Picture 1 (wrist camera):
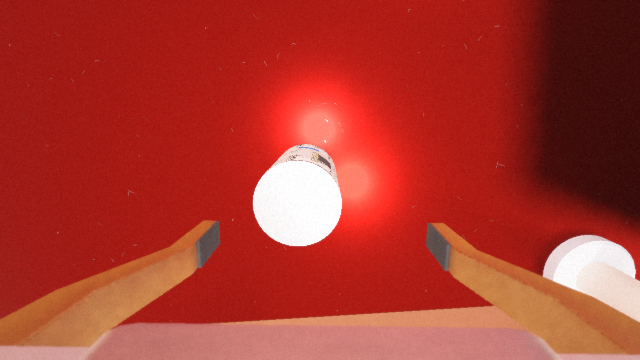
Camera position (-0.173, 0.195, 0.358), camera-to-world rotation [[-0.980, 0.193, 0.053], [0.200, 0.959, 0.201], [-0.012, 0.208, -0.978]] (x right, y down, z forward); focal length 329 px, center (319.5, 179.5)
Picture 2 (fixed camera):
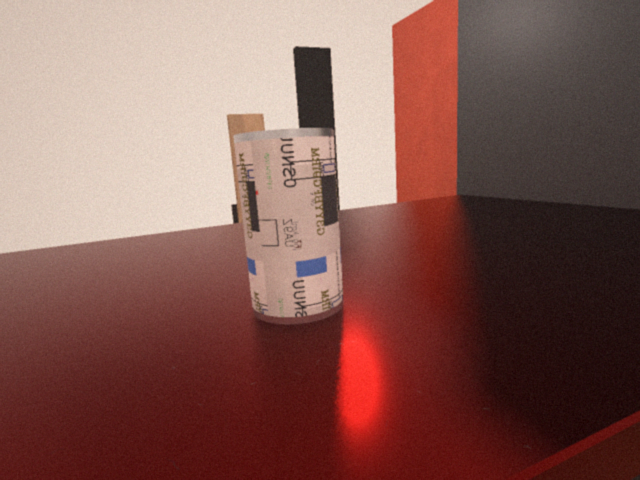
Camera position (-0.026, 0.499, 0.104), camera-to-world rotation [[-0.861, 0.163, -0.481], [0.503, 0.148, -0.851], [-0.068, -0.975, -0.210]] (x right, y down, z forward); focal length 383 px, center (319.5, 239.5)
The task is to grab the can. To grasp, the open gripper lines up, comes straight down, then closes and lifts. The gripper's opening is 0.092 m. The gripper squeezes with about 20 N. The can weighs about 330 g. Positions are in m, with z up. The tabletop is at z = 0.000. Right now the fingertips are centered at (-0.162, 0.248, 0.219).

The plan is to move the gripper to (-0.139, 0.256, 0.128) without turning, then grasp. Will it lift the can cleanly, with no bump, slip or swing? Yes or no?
No
